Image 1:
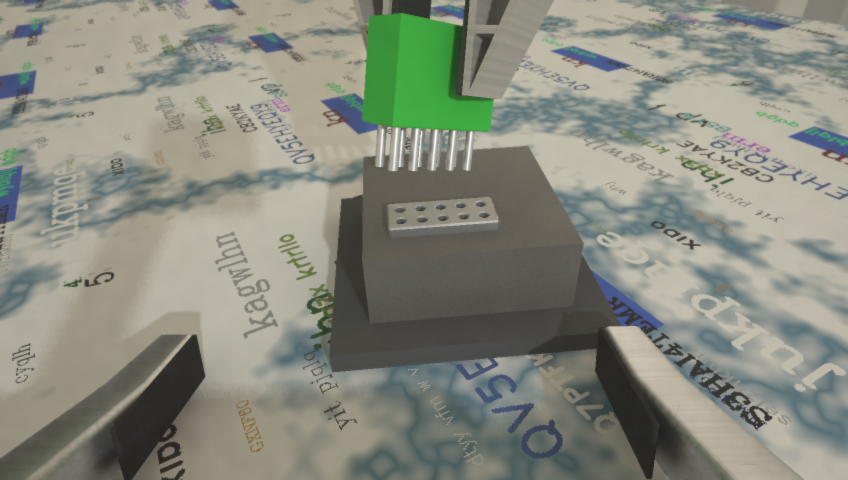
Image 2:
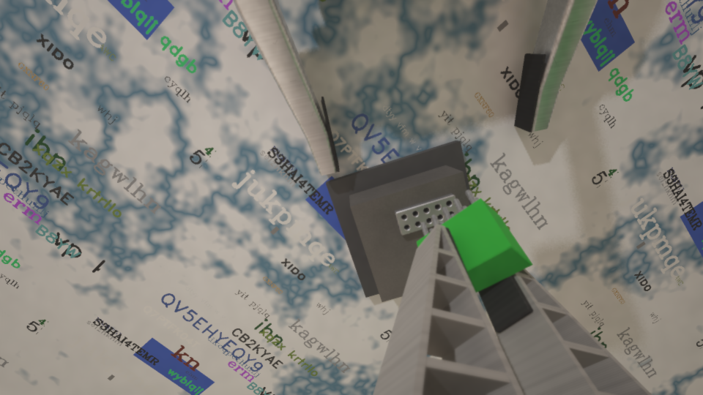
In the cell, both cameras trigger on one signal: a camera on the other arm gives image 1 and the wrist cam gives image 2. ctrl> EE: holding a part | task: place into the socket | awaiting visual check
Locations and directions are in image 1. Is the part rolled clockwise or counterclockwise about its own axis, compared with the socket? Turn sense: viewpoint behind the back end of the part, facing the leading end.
Counterclockwise
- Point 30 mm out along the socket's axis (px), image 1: (439,93)
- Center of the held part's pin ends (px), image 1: (424,168)
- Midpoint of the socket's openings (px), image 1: (441,211)
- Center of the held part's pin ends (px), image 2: (448,212)
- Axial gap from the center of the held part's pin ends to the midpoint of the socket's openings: 15.5 mm
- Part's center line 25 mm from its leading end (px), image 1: (435,48)
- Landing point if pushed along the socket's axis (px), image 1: (426,226)
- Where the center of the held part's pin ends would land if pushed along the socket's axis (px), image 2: (434,200)
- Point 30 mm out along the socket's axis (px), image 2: (456,246)

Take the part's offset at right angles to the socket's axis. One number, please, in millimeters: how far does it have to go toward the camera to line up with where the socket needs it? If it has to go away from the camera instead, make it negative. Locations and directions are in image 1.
-6.2 mm

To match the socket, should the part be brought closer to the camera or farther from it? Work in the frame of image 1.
Farther
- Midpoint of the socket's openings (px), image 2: (428,215)
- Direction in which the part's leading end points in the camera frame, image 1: [-0.09, 0.96, 0.26]
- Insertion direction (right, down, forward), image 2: [-0.03, -0.26, 0.96]
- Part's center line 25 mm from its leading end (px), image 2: (472,266)

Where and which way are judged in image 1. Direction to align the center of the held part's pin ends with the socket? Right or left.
Right

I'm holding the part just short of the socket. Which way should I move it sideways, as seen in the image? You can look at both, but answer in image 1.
Right.

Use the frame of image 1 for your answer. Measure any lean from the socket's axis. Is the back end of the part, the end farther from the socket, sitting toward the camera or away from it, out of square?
Away from it

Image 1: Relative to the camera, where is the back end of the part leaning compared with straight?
Away from the camera

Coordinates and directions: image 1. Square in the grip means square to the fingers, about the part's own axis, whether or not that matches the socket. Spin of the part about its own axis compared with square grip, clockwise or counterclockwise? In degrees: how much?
Clockwise, 19.2°

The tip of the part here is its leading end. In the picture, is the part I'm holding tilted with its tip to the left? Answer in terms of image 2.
No
